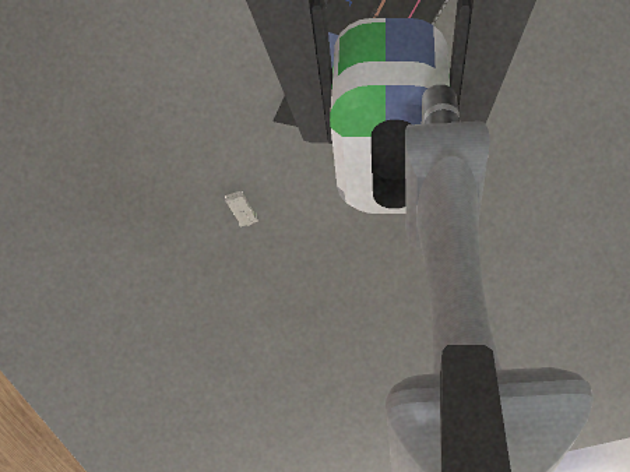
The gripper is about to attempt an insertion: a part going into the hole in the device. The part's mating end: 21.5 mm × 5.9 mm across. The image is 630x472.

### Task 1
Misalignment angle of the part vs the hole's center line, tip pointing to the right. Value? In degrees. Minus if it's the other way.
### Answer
-3
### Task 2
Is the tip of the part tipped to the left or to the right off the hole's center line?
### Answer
left
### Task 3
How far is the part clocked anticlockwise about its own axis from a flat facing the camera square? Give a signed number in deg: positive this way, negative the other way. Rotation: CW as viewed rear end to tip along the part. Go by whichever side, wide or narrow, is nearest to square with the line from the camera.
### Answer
-7
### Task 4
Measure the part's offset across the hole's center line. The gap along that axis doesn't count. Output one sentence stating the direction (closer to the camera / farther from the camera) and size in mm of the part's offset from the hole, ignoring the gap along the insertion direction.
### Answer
The part is 9.6 mm closer to the camera.
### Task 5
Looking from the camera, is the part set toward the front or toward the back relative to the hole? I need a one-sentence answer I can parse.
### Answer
It is set toward the front.
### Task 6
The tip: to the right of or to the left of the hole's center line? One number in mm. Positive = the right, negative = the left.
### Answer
8.1
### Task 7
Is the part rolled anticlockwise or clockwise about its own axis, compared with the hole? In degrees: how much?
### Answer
anticlockwise, 2°
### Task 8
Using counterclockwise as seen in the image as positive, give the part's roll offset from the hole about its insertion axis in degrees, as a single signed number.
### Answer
2
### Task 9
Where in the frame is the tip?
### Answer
(437, 130)
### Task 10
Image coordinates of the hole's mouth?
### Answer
(394, 167)
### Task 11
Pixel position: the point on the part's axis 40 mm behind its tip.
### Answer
(459, 325)
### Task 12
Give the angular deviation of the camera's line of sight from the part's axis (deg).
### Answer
45°
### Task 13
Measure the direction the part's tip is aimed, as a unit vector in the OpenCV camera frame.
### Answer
[-0.05, -0.88, 0.47]
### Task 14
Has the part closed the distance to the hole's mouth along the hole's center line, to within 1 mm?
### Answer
yes
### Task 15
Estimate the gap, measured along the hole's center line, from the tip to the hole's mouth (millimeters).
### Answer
0.3 mm
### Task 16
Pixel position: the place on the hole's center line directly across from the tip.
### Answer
(394, 169)
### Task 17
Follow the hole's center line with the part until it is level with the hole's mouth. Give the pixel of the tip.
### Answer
(437, 129)
